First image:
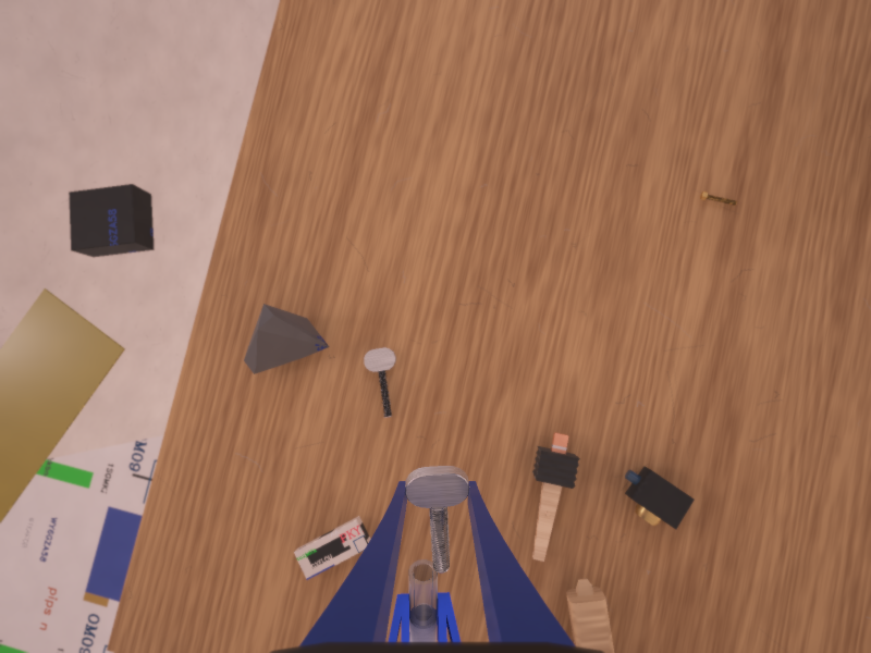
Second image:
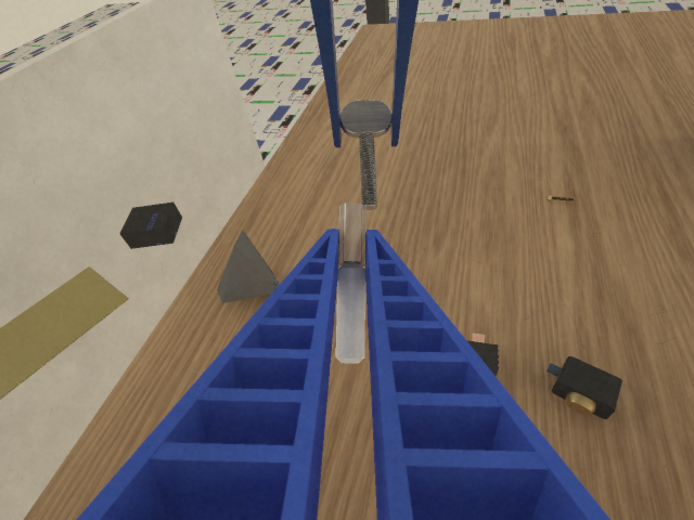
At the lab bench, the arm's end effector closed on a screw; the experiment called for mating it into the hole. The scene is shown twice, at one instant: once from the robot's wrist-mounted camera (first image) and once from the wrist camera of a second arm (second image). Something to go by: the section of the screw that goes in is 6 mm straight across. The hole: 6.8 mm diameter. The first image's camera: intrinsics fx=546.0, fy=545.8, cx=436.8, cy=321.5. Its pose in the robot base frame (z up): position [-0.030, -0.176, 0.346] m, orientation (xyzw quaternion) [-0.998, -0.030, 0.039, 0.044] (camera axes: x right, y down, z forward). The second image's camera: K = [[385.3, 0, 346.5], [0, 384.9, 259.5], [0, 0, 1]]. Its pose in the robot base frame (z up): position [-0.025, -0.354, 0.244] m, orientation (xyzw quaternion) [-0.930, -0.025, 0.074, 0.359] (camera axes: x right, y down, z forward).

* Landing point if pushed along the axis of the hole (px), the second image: (369, 208)
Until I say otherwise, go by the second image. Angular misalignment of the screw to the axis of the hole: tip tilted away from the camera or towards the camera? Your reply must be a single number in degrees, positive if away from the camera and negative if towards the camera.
0
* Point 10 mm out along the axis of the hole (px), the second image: (353, 181)
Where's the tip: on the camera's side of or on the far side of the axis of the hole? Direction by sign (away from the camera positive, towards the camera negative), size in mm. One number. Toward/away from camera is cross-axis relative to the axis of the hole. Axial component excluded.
1.9
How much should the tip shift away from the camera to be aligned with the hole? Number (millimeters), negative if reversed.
-1.9
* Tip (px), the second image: (369, 208)
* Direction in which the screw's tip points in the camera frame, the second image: [0.03, 0.98, -0.18]
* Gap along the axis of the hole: 0.3 mm
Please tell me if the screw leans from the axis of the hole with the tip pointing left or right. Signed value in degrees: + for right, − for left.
3
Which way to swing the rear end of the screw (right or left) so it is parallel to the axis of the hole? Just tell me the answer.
Right
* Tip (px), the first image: (441, 566)
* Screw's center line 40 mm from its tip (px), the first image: (436, 478)
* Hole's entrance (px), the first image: (423, 571)
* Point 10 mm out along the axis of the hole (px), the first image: (423, 551)
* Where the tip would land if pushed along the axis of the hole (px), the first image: (441, 566)
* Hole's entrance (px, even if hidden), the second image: (352, 207)
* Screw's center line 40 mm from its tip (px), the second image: (365, 109)
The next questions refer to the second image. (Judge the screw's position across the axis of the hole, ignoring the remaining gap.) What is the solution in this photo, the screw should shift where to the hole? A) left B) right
A
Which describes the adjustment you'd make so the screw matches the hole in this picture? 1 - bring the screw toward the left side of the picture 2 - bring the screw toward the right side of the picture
1
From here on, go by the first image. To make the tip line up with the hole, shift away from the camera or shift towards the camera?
Towards
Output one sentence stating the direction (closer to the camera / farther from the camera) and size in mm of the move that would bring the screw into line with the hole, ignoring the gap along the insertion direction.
Move it 2.1 mm closer to the camera.
